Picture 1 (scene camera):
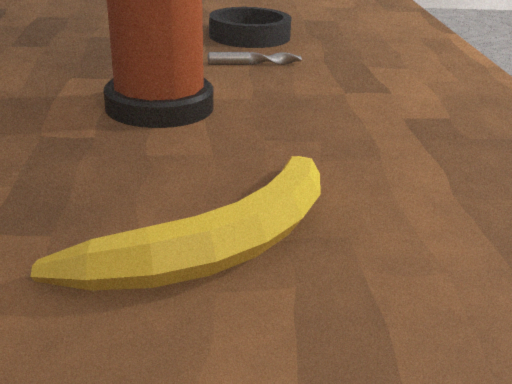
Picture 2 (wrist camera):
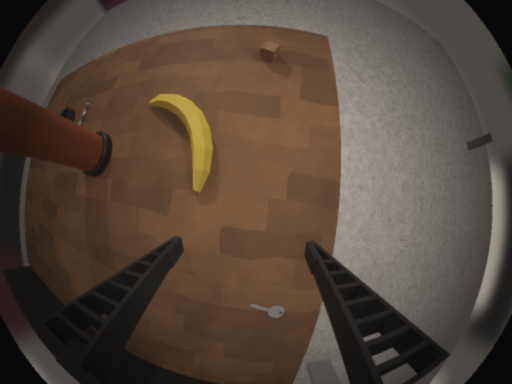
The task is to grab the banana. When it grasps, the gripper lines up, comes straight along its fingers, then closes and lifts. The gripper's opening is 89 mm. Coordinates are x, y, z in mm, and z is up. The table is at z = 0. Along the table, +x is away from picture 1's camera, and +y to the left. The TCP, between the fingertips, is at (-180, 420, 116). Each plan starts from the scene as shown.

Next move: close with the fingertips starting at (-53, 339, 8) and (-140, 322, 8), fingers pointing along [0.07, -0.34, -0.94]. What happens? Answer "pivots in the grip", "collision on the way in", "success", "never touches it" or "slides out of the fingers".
success

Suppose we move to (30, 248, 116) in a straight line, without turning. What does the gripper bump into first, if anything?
Nothing

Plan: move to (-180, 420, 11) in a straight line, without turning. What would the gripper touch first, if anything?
Nothing
